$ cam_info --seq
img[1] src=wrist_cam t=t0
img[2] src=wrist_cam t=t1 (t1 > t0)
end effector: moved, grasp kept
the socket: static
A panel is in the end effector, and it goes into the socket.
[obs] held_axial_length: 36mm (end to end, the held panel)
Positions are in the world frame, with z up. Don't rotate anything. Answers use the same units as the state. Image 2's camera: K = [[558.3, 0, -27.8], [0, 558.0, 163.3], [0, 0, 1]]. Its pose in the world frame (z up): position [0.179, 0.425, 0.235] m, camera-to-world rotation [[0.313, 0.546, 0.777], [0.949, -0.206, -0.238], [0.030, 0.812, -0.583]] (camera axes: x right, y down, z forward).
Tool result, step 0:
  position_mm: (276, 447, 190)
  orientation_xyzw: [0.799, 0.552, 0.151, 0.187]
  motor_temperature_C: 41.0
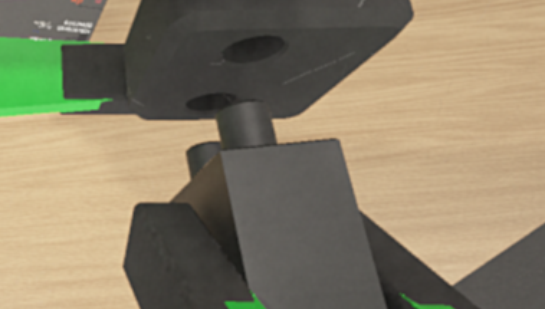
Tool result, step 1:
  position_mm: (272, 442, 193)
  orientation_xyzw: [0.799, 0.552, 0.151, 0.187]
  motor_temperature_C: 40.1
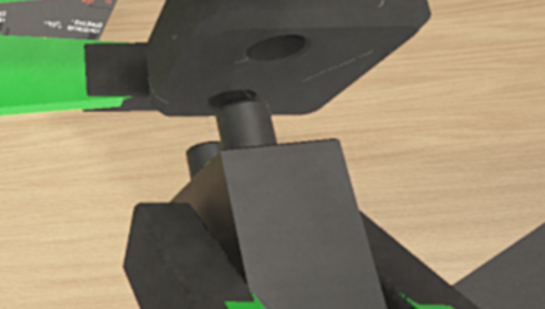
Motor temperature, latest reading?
40.1 C

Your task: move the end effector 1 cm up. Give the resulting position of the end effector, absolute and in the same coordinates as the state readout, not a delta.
(272, 442, 203)
